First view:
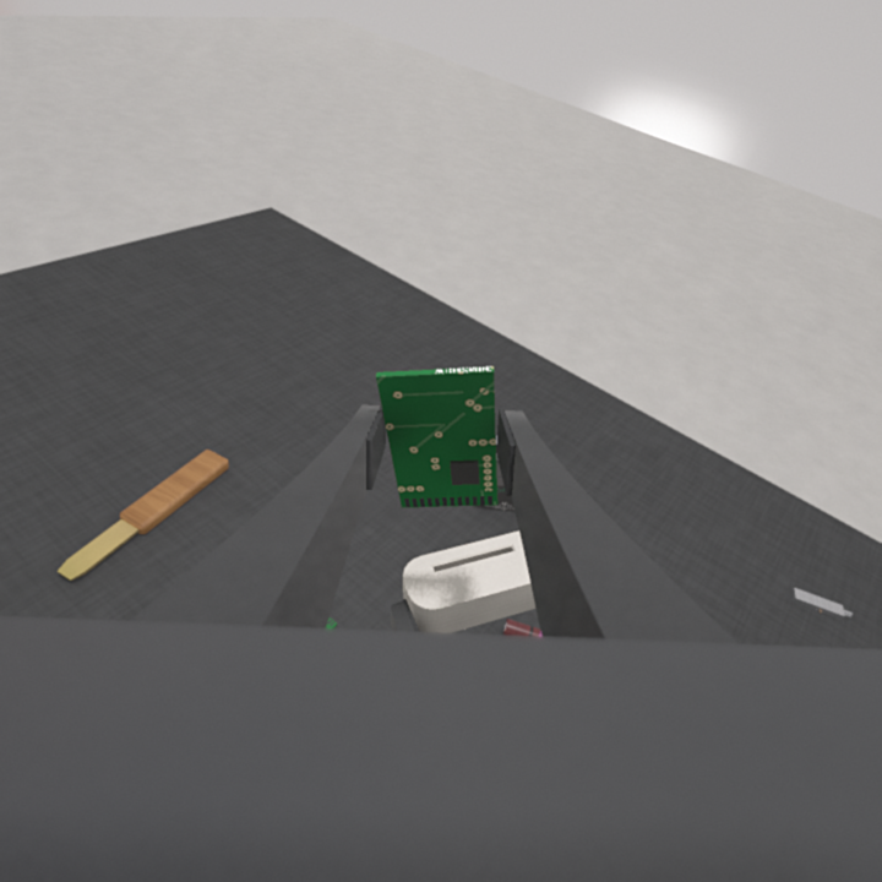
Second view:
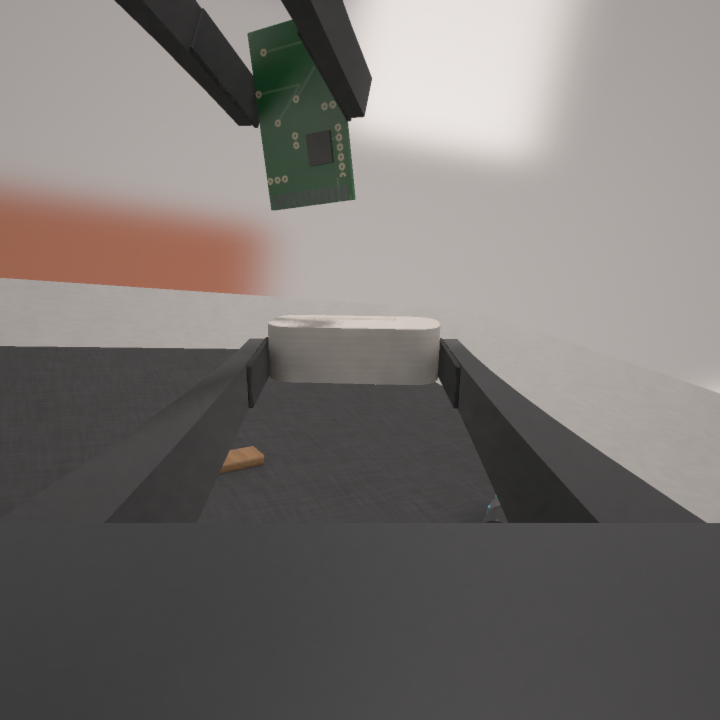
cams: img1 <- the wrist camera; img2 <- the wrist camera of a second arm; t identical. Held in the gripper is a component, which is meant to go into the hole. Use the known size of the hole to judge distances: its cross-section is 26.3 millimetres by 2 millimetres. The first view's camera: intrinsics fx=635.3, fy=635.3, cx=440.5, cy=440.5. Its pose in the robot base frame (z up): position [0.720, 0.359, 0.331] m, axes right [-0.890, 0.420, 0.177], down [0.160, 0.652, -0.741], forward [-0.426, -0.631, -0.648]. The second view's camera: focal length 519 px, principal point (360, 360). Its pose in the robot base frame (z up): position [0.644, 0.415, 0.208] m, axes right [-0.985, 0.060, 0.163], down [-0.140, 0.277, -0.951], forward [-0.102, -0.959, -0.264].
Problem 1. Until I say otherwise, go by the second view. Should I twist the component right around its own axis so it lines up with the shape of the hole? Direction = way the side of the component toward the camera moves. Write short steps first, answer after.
Across its leading end, its midline runs from (272, 210) to (354, 199)
Matched to the hole, that would run from (266, 210) to (358, 200)
So it's rolled about 20° left
Answer: Yes

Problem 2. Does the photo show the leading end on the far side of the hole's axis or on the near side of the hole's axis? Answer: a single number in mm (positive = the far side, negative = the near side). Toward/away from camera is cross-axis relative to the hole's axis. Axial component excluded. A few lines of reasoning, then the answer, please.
The second view: leading end at (312, 205), hole at (349, 318)
The first view: leading end at (449, 504), hole at (473, 557)
Let g be the gap along the axis, d the offset away from the second view's camera, and s the offset to the right in the second view
s ≈ -10.6 mm
In the second view it looks 31.4 mm out along the axis: 0.98 g + 0.17 d + 0.01 s = 31.4
In the first view it looks 13.2 mm out along the axis: 0.59 g + 0.69 d + 0.42 s = 13.2
Solving: g = 32.5 mm, d = -2.2 mm
Answer: -2.2

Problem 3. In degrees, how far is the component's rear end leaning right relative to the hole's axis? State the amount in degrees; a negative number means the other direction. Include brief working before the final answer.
Leading end at (312, 205)
30 mm back along its center line: (298, 87)
If it were straight, that would be at (310, 86)
The difference has a component of 12.3 px left
At about 3.8 px/mm, that's 12.3 / 3.8 = 3.2 mm
Its rear end leans asin(3.2 / 30) = 6° that way, so its leading end points right
Answer: -6

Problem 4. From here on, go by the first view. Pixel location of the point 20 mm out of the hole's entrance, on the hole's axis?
(478, 516)

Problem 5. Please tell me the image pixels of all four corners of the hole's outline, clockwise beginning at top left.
(432, 565), (511, 545), (514, 550), (434, 571)

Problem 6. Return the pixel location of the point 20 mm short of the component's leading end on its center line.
(443, 453)

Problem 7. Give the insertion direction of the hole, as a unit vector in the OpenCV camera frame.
[-0.03, 0.72, 0.69]

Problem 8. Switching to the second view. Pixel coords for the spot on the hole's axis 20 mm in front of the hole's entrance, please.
(350, 250)

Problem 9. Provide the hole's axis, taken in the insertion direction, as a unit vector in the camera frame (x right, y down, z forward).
[-0.01, 0.97, 0.25]

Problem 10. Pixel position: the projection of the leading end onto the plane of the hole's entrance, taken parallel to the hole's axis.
(313, 319)

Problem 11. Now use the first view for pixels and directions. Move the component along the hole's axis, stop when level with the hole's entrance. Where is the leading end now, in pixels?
(445, 574)

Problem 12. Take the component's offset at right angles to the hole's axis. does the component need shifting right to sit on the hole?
yes

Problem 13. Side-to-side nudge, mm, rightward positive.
8.3 mm

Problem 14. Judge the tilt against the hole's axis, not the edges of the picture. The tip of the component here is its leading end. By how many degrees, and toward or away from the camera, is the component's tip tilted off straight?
2 degrees, away from the camera.

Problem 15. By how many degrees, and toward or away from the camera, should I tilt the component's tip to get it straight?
2 degrees, toward the camera.
